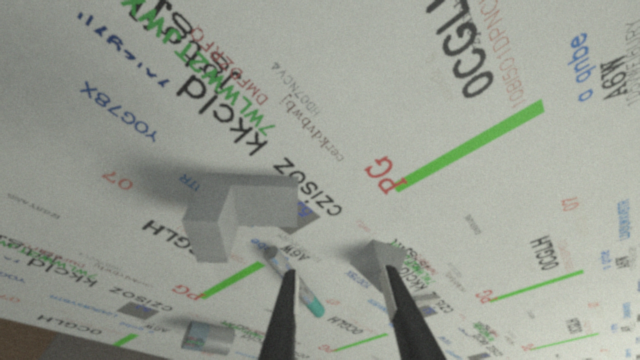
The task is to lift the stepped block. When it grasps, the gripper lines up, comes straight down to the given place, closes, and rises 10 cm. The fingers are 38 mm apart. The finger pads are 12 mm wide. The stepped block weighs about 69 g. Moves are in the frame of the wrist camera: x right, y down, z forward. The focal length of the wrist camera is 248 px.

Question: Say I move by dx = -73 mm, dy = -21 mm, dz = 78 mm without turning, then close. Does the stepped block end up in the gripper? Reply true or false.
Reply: false

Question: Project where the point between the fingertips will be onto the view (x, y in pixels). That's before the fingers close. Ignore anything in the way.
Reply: (237, 208)

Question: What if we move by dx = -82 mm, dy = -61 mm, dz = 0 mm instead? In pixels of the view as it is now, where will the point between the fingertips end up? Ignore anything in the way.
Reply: (159, 139)

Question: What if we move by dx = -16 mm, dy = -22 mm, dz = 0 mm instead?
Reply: (305, 223)
